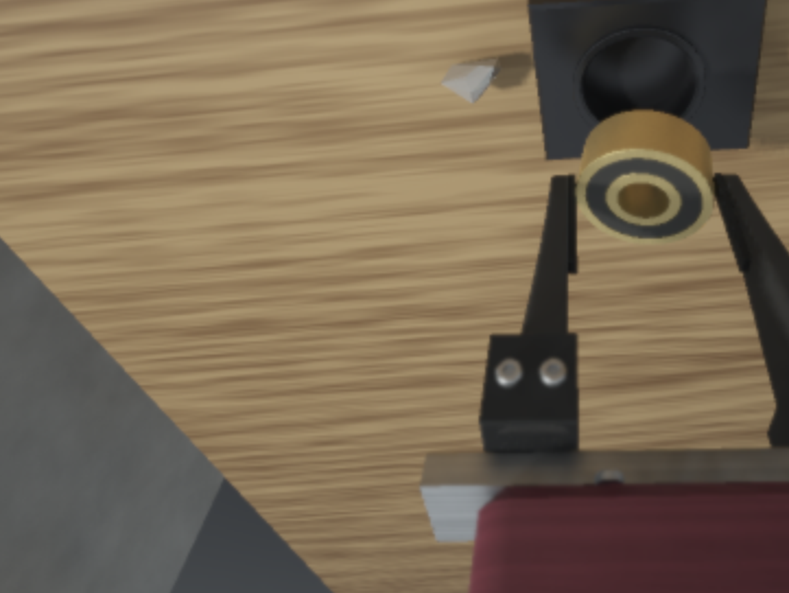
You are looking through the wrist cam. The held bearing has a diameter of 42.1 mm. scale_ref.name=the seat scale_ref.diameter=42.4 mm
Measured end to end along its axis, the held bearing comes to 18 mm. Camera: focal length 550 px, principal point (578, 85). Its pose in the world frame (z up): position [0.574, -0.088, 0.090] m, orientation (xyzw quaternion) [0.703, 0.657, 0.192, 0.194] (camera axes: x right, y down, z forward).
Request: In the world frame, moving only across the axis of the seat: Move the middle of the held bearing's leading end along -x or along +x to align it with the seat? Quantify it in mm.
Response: 7.8 mm -x

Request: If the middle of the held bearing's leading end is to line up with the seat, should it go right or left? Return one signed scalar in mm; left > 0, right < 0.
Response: -2.4

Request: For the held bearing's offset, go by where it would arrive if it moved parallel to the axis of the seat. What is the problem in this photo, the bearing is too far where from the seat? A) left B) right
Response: A

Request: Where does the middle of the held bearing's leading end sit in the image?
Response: (646, 160)

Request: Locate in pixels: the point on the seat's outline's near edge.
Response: (629, 39)

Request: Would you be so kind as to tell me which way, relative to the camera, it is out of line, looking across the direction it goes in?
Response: Away from the camera

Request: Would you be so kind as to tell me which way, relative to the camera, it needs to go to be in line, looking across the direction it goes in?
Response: Toward the camera

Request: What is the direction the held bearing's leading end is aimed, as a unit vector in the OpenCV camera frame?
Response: [0.16, -0.59, 0.79]

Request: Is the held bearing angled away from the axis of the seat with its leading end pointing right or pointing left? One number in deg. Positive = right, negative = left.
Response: 11

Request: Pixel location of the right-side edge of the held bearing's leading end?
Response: (711, 156)

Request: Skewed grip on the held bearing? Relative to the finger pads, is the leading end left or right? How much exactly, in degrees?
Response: 10° right

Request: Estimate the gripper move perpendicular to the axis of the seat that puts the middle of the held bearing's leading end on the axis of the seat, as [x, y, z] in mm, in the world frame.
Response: [-7.8, 1.1, 0.0]

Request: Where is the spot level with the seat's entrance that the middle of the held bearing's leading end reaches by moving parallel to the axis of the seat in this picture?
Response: (636, 106)

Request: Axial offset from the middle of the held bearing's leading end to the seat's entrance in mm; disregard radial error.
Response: 31.4 mm

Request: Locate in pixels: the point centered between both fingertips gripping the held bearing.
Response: (644, 179)

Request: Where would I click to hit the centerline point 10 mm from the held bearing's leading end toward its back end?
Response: (644, 182)

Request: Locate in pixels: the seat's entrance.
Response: (639, 89)

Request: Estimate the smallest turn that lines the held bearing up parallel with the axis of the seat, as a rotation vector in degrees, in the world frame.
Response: [-10, -4, 0]
